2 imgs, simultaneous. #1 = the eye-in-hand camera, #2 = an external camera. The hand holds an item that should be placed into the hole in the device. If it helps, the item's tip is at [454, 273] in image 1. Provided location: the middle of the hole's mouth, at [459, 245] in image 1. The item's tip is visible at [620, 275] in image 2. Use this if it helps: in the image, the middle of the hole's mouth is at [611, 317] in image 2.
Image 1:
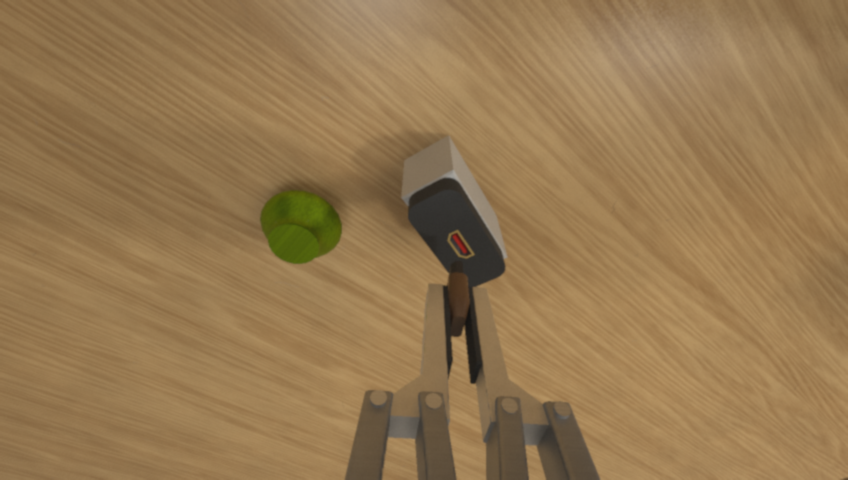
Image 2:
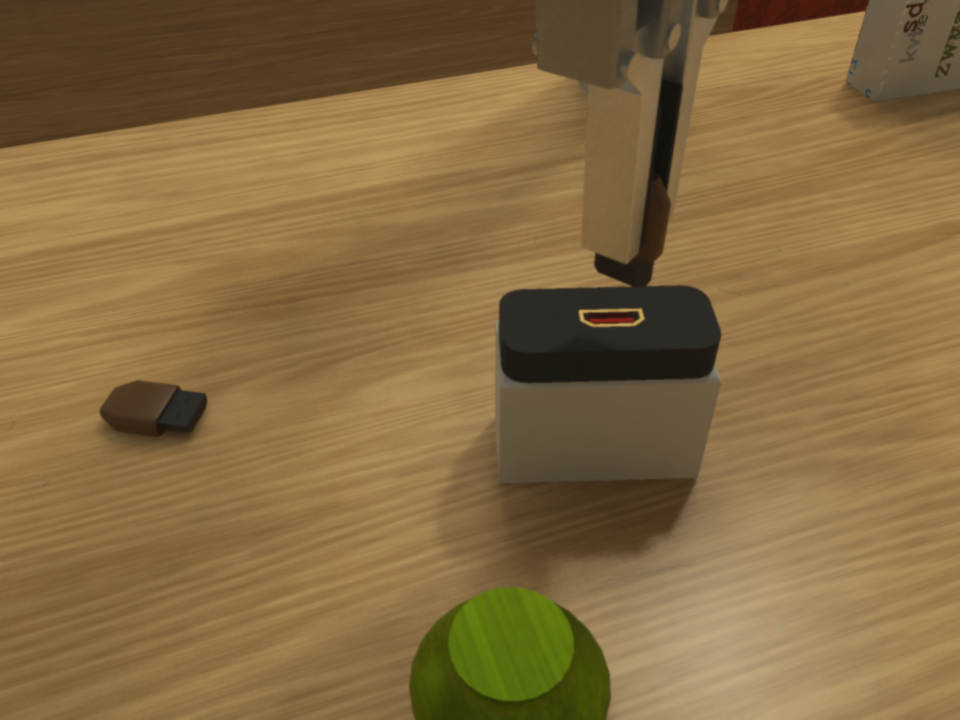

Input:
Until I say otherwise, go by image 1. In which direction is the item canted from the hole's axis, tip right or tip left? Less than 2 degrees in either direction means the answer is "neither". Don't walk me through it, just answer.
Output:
neither
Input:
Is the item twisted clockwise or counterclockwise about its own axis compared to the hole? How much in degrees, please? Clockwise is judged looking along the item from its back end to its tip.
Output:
37 degrees clockwise
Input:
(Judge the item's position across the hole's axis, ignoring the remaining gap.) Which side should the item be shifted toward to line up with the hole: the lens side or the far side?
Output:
the lens side
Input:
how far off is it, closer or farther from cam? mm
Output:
farther, 1.5 mm
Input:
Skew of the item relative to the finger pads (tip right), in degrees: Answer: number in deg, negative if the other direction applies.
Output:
1
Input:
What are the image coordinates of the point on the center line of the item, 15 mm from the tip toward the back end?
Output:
[455, 299]
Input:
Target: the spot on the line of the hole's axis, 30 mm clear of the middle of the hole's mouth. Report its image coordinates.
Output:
[465, 293]
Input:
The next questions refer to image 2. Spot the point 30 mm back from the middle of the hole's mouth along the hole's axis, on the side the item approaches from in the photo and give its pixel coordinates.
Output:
[624, 217]
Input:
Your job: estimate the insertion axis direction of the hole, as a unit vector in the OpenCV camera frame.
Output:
[0.01, 0.74, 0.67]
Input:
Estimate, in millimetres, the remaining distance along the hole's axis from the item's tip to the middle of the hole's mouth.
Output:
16.3 mm
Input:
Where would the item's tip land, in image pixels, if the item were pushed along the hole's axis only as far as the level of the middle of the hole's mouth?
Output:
[613, 327]
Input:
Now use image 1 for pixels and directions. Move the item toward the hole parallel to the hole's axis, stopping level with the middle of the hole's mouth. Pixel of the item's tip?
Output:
[452, 248]
